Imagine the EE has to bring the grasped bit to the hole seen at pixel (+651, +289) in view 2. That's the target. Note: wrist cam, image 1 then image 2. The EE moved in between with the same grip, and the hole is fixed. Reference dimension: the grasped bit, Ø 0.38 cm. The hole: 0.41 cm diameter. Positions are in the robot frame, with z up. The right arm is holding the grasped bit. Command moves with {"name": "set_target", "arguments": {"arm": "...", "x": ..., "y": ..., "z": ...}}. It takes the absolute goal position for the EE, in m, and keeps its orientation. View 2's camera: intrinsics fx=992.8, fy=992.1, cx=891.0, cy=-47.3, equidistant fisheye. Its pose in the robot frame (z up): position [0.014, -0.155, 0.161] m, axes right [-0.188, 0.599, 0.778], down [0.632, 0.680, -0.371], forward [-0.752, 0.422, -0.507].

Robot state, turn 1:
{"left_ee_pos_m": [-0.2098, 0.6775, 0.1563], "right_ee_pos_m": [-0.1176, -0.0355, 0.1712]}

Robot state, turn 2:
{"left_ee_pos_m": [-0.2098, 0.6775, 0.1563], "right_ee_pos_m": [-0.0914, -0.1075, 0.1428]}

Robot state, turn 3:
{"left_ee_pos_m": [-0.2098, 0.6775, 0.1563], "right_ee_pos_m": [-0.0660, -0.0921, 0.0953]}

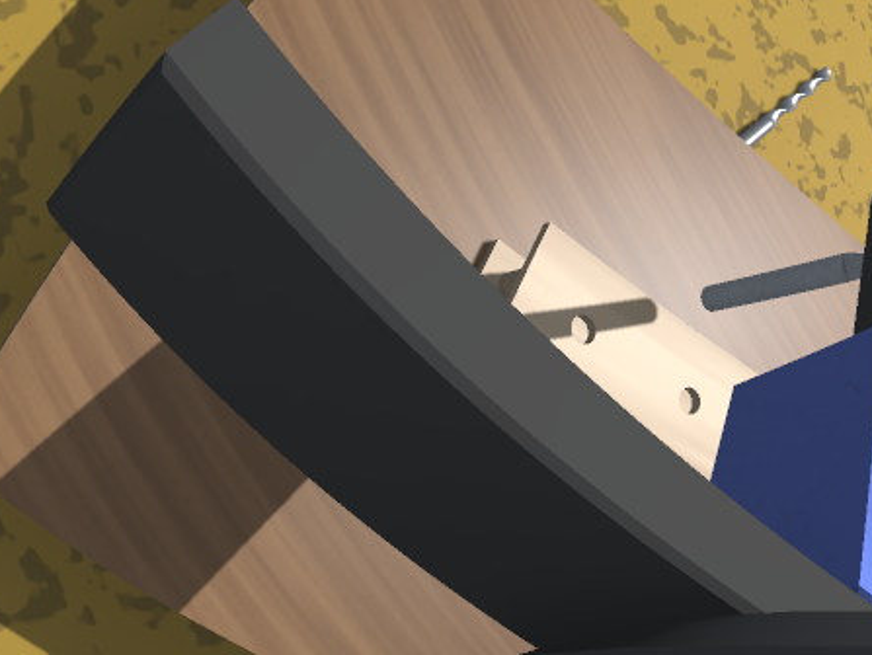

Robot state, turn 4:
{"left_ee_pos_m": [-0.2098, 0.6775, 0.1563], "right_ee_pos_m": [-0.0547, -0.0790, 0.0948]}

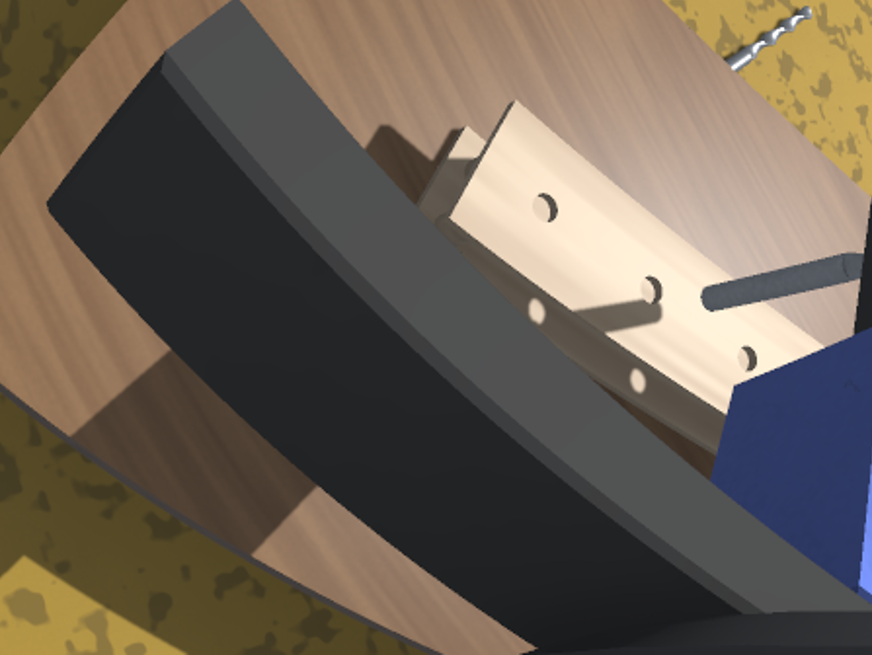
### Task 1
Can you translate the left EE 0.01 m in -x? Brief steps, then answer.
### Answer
Now at [-0.2098, 0.6775, 0.1563]
Move by [-0.0100, 0.0000, 0.0000]
x: -0.2098 - 0.0100 = -0.2198
y: 0.6775 + 0.0000 = 0.6775
z: 0.1563 + 0.0000 = 0.1563
Final answer: {"name": "set_target", "arguments": {"arm": "left", "x": -0.2198, "y": 0.6775, "z": 0.1563}}

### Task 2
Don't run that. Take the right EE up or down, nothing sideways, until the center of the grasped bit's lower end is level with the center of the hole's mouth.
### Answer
{"name": "set_target", "arguments": {"arm": "right", "x": -0.0547, "y": -0.0790, "z": 0.0885}}
